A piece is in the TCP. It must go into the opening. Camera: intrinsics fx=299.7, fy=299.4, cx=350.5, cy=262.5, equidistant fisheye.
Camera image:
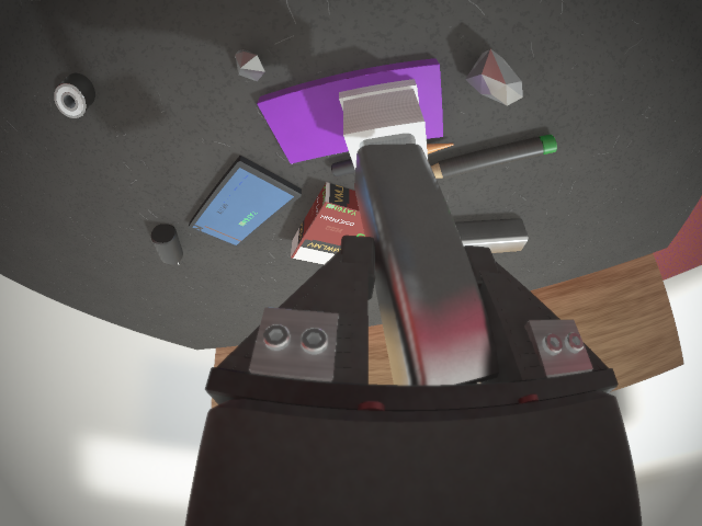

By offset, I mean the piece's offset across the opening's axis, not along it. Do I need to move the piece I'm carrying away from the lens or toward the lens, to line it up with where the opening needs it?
I need to move it away from the lens.
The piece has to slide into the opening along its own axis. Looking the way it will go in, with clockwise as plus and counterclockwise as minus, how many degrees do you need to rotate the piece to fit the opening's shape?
-16°
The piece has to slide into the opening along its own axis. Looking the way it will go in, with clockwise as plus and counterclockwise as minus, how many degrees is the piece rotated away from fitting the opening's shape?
+16°
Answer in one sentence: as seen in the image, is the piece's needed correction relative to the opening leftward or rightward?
Its needed correction is rightward.
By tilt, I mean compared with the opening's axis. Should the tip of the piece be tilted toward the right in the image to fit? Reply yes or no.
yes
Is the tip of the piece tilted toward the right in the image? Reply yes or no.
no
